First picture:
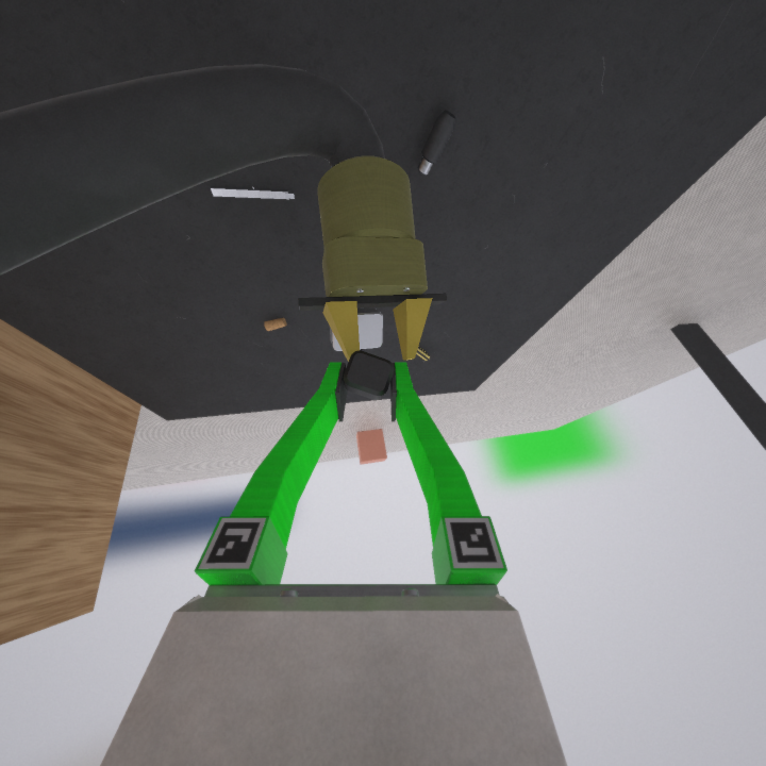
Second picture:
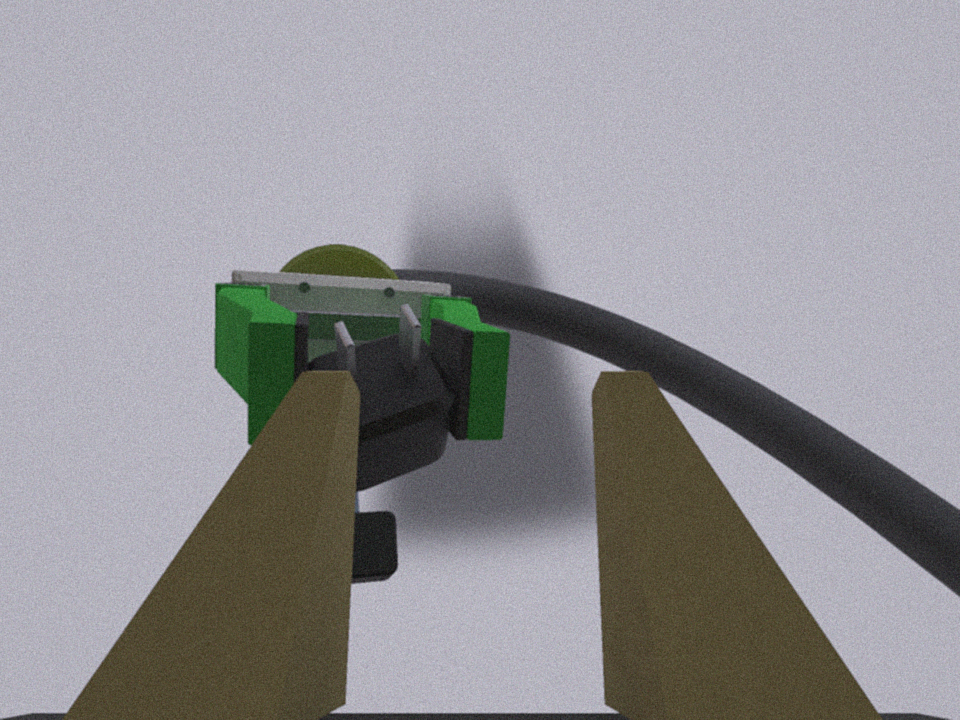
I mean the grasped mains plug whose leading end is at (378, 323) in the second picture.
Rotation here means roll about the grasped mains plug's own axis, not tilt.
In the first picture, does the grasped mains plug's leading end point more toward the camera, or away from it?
away

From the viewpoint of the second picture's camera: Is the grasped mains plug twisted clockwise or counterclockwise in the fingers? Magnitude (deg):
counterclockwise, 18.2 degrees

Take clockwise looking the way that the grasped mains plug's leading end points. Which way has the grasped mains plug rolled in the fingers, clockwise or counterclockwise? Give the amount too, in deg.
clockwise, 18.2 degrees

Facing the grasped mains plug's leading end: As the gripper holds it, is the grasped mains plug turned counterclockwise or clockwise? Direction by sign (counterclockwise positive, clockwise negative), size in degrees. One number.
18.2

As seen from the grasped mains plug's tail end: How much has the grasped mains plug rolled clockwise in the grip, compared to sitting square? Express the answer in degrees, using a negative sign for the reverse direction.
18.2
